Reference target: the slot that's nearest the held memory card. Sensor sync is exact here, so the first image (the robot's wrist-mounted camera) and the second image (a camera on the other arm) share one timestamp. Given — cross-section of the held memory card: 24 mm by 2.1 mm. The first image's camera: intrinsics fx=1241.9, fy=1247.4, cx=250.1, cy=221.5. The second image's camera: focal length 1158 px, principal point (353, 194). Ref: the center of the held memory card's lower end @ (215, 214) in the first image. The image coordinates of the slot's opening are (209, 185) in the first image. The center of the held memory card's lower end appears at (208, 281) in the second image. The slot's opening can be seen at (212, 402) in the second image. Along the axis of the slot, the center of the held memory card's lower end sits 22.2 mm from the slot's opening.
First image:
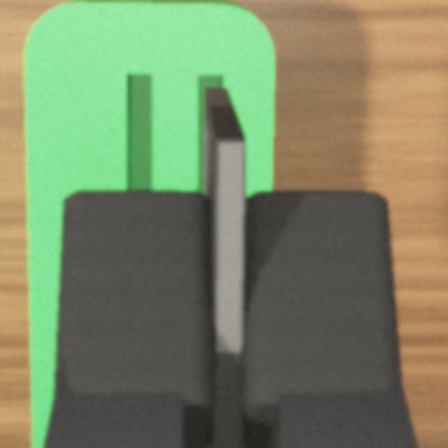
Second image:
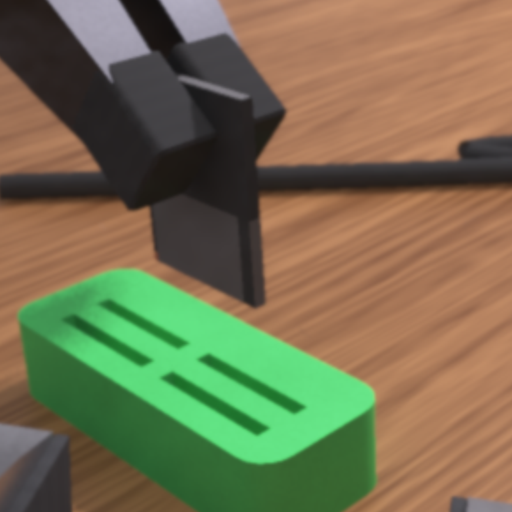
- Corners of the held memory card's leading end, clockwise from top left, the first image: (204, 86), (227, 87), (224, 336), (202, 336)
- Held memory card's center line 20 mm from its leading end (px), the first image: (223, 268)
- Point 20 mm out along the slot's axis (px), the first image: (214, 225)
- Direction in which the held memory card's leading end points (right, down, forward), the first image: [-0.06, -0.22, 0.97]
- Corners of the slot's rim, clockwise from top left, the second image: (158, 377), (172, 371), (271, 428), (257, 436)
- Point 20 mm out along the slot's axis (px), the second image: (203, 291)
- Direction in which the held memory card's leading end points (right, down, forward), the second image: [0.03, 0.92, 0.40]
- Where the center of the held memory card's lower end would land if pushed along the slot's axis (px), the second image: (219, 405)
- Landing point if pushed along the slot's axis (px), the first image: (209, 172)

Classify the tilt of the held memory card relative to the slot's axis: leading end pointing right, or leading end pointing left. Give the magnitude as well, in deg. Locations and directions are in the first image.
0°

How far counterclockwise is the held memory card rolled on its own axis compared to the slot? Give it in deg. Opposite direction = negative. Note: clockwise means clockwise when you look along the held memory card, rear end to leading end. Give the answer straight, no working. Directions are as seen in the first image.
0

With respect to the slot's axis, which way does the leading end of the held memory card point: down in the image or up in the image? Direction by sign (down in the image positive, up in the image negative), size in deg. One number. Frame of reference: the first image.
0

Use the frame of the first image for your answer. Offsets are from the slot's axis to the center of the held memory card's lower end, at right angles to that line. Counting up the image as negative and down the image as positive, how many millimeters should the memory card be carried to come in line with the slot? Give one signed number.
+1.5 mm

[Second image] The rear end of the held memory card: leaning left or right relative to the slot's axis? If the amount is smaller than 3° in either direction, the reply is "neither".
neither
